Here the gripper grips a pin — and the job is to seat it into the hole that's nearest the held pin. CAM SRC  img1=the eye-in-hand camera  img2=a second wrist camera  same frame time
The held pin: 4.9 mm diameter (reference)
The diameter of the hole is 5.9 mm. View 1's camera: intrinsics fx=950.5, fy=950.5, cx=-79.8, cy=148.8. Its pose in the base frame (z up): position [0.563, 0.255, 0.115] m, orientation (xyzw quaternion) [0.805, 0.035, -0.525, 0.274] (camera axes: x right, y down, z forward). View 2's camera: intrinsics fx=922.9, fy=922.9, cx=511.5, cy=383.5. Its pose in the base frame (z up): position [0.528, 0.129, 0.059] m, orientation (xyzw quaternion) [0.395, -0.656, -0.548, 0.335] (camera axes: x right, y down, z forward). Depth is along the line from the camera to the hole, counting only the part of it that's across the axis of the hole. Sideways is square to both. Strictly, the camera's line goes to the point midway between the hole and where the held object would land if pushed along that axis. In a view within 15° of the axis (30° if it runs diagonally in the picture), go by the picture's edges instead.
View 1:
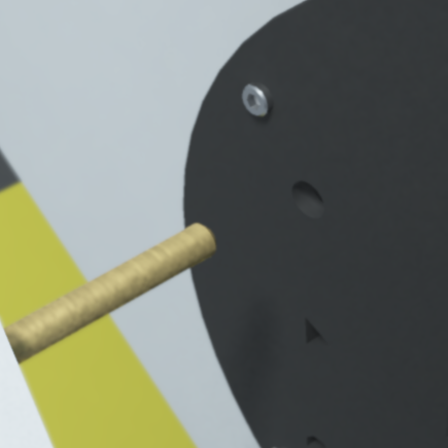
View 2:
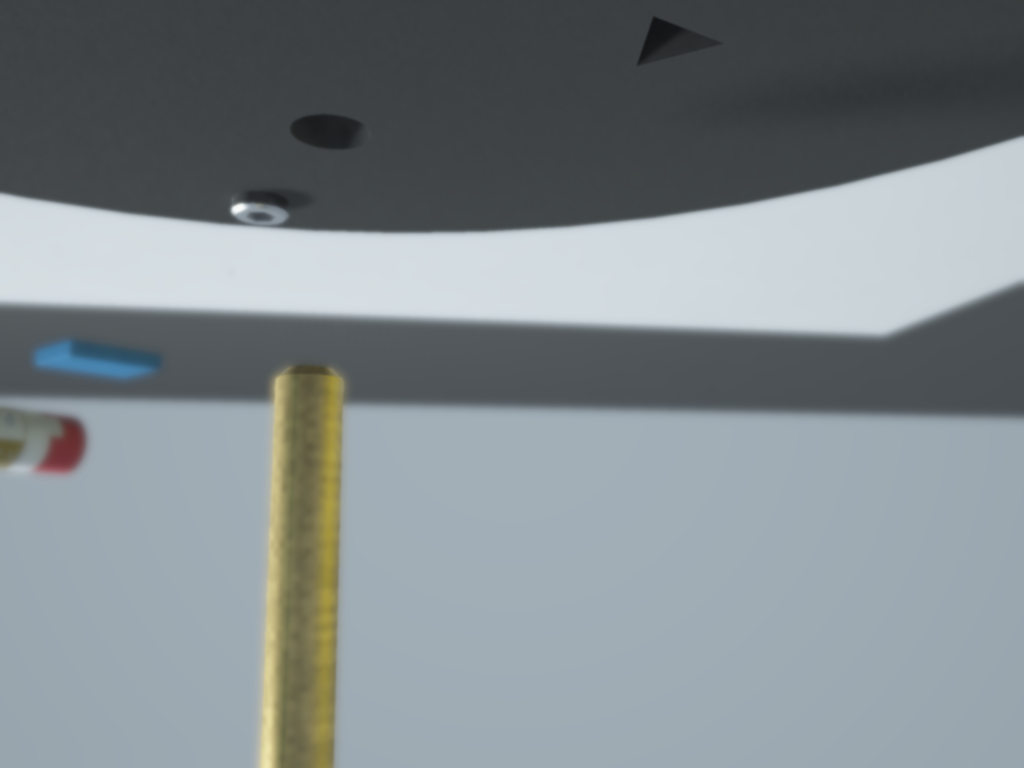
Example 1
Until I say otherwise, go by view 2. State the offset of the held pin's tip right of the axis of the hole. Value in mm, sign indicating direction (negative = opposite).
-1

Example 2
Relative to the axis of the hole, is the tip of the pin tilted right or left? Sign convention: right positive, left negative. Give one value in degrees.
0.0

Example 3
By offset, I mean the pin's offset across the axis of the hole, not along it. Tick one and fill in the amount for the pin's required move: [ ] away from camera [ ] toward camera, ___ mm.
Toward camera, 2 mm
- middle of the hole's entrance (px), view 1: [307, 199]
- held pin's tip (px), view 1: [207, 237]
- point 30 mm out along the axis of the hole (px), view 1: [142, 293]
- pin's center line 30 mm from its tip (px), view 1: [27, 337]
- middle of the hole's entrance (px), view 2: [330, 132]
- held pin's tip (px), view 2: [310, 369]
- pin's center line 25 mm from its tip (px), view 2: [298, 730]
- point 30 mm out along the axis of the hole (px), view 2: [318, 545]
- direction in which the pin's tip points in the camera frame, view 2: [-0.01, -0.98, 0.17]
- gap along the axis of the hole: 17 mm
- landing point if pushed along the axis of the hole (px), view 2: [317, 143]
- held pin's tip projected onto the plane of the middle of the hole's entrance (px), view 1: [301, 184]

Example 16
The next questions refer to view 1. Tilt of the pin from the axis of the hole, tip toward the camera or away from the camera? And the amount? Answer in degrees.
0.0°

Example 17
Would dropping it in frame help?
Yes

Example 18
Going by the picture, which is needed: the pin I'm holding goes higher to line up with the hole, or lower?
lower
